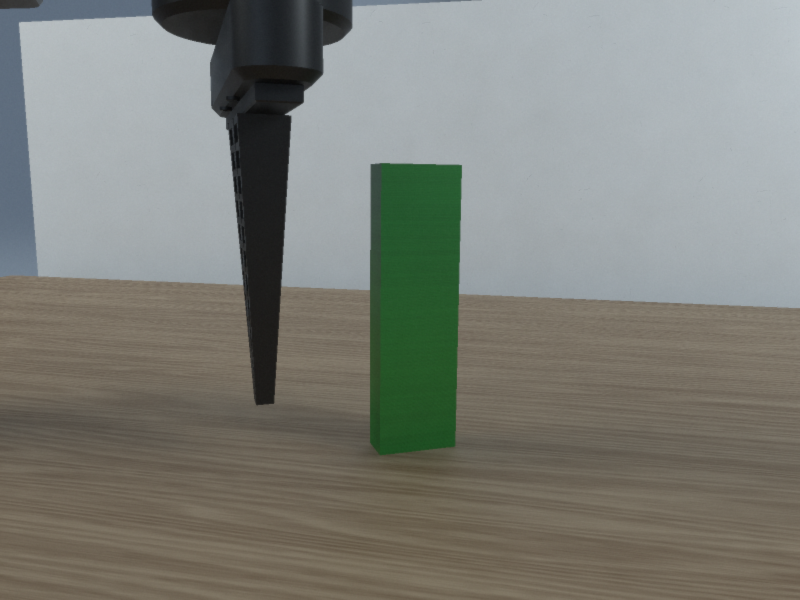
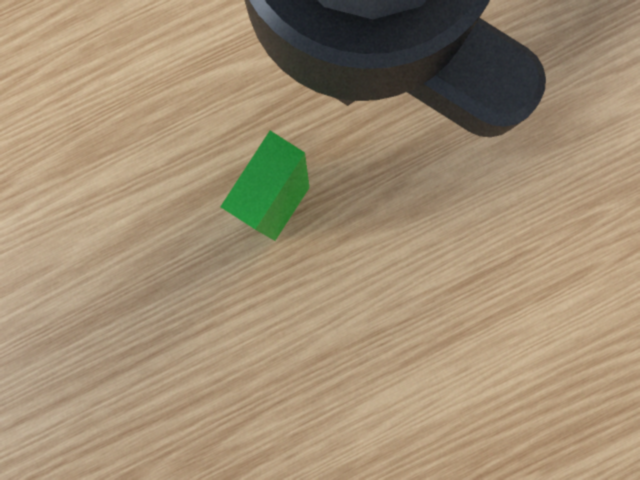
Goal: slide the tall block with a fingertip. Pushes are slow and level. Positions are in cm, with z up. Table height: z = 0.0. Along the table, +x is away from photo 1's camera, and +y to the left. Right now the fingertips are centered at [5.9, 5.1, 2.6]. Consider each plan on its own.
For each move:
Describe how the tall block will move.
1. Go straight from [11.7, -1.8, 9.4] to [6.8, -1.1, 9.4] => It starts to tip over.
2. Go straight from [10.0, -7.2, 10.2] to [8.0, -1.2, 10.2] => It starts to tip over.
